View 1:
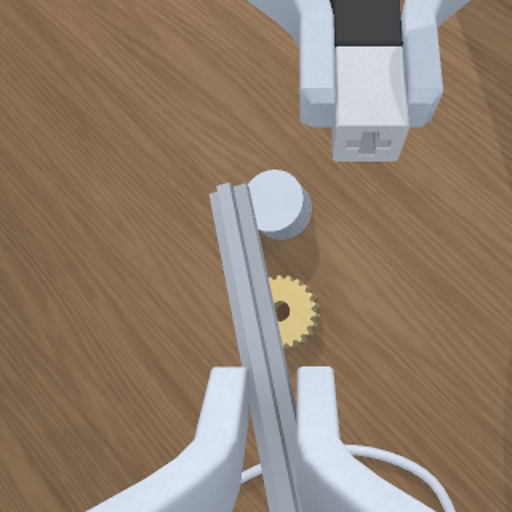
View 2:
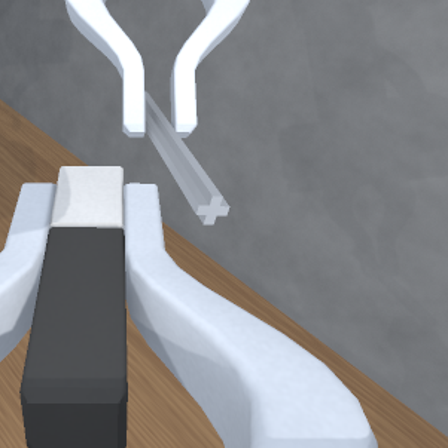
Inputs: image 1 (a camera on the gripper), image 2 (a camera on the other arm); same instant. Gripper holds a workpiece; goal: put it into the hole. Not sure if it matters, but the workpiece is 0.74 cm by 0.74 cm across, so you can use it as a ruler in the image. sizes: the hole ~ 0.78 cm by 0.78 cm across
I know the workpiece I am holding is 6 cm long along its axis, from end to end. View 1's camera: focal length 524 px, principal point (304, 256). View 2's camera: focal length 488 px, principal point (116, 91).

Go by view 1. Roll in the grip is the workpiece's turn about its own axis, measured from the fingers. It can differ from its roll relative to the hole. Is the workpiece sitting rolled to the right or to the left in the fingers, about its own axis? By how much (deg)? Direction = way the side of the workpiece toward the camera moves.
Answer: left, 12°
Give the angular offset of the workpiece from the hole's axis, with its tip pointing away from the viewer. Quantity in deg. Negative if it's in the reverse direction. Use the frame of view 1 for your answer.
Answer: -3
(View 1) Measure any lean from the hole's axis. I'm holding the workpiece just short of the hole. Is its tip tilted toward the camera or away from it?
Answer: Toward the camera.
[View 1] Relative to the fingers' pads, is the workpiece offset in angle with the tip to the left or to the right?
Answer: left
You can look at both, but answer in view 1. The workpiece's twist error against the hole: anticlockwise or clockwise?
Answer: The twist error is anticlockwise.
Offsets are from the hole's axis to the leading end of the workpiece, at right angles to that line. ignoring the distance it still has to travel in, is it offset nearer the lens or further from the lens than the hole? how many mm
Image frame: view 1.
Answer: further from the lens, 8.9 mm
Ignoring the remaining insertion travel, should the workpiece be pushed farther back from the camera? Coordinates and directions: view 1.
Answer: No.
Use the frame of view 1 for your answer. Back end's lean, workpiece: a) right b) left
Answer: a
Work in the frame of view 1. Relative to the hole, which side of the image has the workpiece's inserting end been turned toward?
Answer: Left
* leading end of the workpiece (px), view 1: (229, 190)
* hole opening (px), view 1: (368, 144)
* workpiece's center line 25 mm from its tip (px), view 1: (254, 316)
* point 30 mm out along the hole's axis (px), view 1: (376, 307)
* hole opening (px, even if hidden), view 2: (91, 191)
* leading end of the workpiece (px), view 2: (213, 210)
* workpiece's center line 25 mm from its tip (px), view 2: (175, 154)
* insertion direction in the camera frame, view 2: [0.00, 0.44, -0.90]
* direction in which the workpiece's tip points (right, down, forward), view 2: [0.21, 0.38, -0.90]
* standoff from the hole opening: 5.0 mm
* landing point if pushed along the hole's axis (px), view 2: (217, 226)
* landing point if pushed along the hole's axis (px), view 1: (230, 167)
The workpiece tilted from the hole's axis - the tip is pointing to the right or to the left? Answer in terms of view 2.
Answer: right
